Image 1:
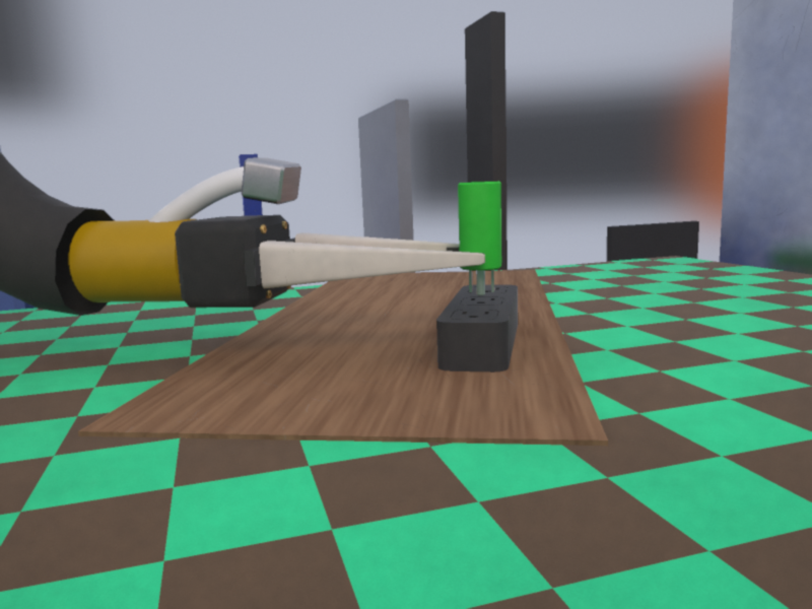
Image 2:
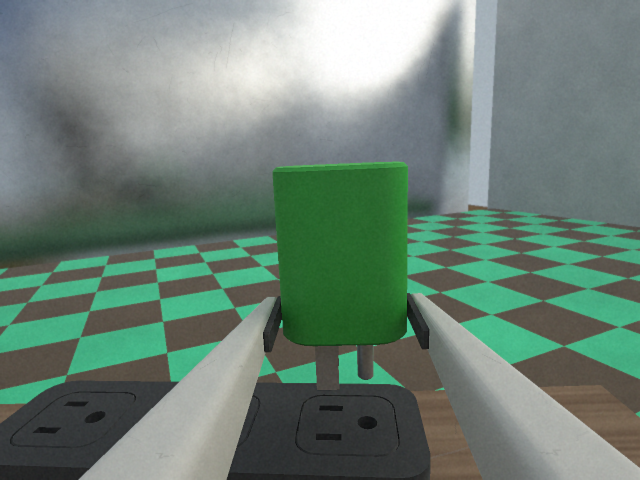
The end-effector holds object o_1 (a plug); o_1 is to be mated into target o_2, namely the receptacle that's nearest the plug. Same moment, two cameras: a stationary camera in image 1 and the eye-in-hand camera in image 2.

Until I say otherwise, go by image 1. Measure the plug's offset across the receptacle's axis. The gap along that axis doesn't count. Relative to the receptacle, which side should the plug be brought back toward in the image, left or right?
Left
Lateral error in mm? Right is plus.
4.1 mm
